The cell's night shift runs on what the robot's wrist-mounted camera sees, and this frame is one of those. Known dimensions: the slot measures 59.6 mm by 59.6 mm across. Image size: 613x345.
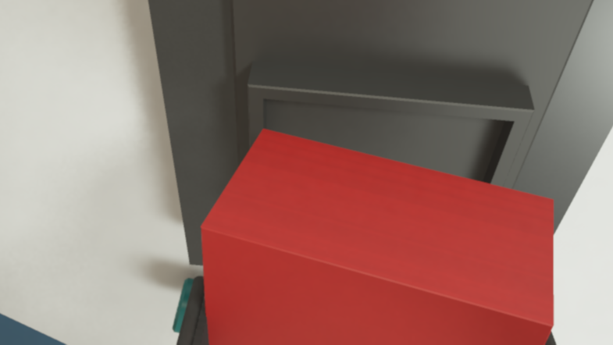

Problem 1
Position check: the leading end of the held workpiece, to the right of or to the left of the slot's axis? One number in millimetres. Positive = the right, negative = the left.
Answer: +2.3
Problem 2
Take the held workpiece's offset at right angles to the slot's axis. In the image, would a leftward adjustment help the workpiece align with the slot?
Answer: Yes
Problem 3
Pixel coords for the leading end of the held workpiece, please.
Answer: x=382, y=261
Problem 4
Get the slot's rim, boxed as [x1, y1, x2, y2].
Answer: [263, 98, 514, 261]
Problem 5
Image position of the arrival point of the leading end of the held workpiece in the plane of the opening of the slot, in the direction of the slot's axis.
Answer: x=382, y=166
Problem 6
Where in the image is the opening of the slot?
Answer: x=374, y=189
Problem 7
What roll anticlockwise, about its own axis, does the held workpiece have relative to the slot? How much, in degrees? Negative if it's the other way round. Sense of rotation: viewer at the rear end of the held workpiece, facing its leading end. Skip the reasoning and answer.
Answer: +1
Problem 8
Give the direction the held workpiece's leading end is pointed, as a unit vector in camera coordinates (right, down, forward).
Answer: [0.29, -0.55, 0.79]
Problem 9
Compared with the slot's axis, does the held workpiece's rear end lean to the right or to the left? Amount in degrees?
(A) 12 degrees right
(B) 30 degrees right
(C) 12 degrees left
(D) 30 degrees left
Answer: C
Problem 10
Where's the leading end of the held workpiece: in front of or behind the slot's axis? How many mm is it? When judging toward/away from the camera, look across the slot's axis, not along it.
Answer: In front, 9.4 mm
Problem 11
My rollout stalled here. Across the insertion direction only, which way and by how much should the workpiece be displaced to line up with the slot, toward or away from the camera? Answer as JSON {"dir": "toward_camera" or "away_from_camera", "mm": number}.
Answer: {"dir": "away_from_camera", "mm": 9.4}
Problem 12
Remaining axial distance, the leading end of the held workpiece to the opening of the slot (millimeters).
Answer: 28.6 mm
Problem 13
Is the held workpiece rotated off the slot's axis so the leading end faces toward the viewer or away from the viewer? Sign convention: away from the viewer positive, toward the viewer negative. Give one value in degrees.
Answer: +10
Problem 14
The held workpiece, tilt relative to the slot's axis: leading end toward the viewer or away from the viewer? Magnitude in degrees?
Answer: Away, 10 degrees
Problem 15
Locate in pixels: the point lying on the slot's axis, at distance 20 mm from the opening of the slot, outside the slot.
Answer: x=373, y=252
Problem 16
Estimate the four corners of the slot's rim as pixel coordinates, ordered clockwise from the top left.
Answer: x=263, y=98, x=514, y=121, x=460, y=261, x=264, y=243
